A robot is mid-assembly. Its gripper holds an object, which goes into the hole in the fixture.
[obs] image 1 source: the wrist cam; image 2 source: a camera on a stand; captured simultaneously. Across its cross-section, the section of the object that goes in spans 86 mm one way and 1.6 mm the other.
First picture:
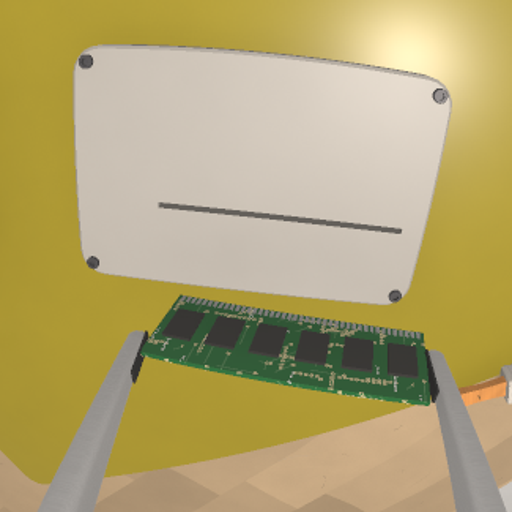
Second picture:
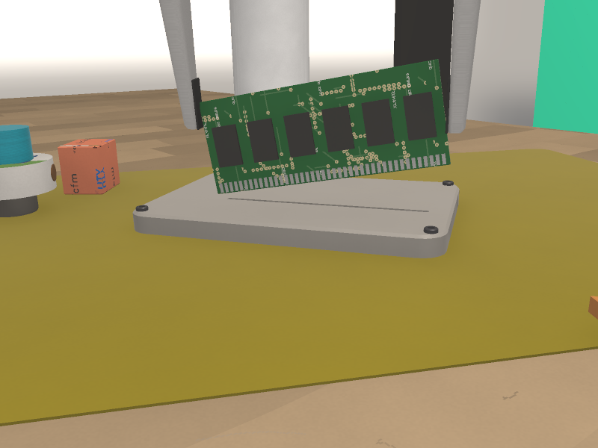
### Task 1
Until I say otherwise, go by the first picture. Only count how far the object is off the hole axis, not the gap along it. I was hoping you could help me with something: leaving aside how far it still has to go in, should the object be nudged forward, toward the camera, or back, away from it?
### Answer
forward

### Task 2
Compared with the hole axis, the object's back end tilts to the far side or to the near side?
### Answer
Near side

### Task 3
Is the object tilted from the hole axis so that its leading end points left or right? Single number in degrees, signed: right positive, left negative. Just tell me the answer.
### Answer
9

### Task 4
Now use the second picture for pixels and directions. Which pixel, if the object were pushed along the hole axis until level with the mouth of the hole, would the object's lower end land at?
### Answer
(327, 225)

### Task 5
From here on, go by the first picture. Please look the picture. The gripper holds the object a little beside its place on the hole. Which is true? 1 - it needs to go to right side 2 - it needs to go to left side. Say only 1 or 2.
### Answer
2

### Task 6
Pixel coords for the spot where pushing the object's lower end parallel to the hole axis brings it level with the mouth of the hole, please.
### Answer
(298, 290)

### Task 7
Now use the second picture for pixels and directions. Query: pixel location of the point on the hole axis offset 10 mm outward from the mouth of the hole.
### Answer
(322, 181)

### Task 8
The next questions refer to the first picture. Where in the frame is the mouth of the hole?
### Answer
(280, 217)

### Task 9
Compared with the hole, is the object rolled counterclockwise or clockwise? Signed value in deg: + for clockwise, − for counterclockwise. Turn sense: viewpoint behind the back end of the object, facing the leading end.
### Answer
-3

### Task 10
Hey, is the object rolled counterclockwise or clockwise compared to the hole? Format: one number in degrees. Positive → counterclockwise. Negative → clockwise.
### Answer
3

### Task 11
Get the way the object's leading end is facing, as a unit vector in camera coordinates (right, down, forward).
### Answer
[0.22, -0.40, 0.89]

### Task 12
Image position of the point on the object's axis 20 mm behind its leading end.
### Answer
(288, 351)

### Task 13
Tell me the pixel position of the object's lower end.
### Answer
(298, 316)

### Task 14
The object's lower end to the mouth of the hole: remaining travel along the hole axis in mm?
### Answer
17.1 mm

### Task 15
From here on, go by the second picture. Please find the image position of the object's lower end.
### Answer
(327, 179)

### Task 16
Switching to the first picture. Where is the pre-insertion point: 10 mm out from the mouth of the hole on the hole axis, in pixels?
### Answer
(280, 229)

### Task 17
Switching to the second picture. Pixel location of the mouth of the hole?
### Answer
(323, 204)
